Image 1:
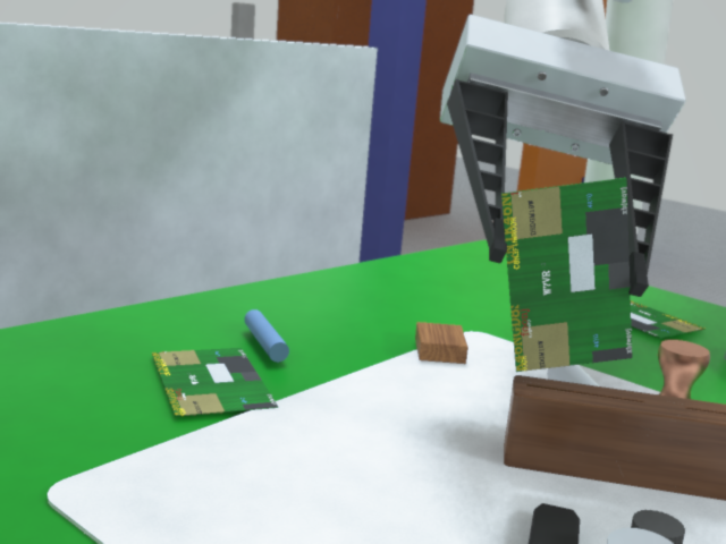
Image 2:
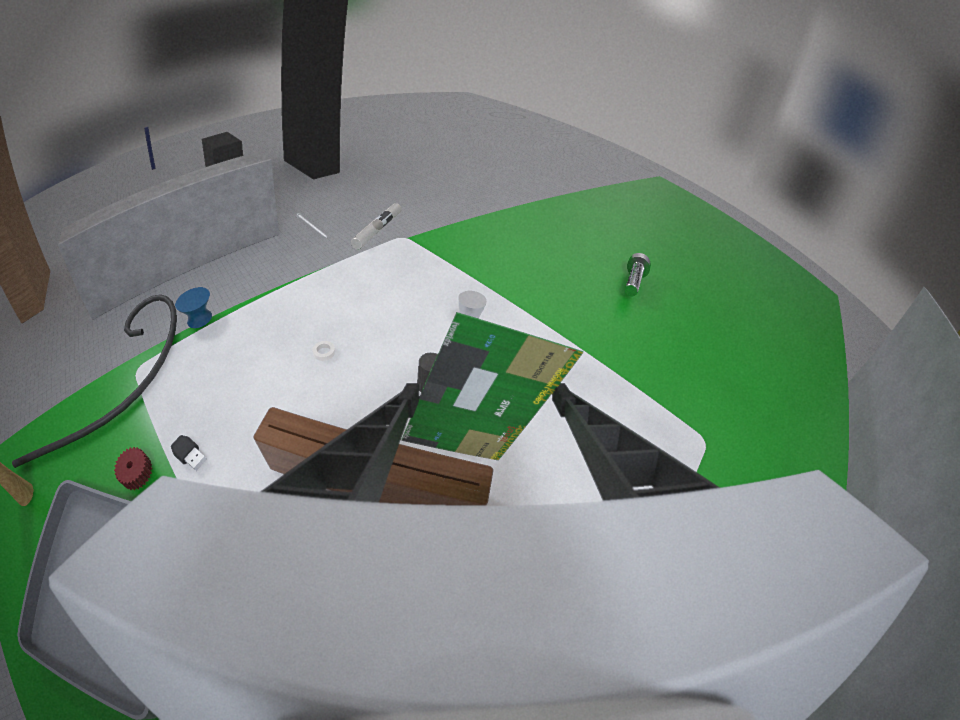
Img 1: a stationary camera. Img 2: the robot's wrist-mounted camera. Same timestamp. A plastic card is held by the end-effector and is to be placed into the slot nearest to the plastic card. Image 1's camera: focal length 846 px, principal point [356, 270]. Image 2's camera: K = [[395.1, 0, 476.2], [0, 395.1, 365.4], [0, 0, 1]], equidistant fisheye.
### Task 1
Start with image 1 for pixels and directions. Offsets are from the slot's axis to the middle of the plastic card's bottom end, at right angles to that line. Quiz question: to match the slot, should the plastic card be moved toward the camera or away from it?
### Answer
Away from it
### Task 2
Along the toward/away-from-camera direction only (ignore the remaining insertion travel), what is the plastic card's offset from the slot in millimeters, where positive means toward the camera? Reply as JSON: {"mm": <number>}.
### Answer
{"mm": 8.3}
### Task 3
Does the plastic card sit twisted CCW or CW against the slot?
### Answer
It sits twisted 10° CCW.
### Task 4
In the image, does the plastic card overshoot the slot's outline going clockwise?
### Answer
No.
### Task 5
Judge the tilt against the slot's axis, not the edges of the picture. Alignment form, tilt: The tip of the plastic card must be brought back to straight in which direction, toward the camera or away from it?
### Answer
The tip must be brought back 6° toward the camera.
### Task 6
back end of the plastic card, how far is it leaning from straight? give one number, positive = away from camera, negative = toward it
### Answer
-6°
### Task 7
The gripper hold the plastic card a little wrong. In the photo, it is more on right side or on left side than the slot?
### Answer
Left side
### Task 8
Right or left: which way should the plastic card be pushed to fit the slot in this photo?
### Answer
It should be pushed to the right.
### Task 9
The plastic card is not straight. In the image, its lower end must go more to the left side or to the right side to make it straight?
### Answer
left
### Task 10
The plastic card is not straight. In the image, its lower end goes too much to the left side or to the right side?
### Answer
right
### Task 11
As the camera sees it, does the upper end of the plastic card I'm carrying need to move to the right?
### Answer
Yes
